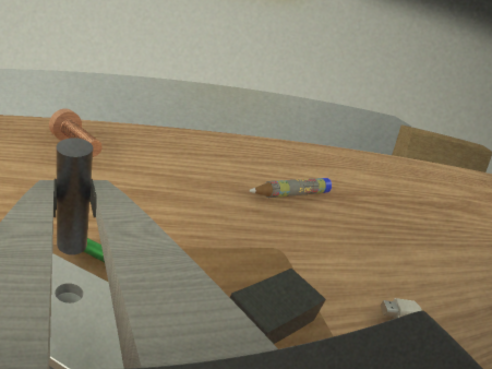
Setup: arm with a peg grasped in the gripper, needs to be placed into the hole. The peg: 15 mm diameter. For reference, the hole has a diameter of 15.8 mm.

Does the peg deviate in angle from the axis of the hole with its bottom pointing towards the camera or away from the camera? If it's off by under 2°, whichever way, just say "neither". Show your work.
If it were straight, the peg would be seen about 53° from end-on
It's seen about 45° from end-on
Its tail end leans 53 - 45 = 8° towards the camera, so its bottom points away from the camera
Answer: Away

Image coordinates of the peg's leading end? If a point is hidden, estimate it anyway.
(71, 243)

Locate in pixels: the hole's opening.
(69, 292)

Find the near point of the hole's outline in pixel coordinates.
(68, 303)

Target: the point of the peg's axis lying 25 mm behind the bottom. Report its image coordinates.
(73, 205)

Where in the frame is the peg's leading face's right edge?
(86, 244)

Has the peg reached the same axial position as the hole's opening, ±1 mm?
No

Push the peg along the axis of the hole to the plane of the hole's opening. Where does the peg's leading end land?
(69, 293)

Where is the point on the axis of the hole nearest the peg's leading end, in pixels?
(71, 243)

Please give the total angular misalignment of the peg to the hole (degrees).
8
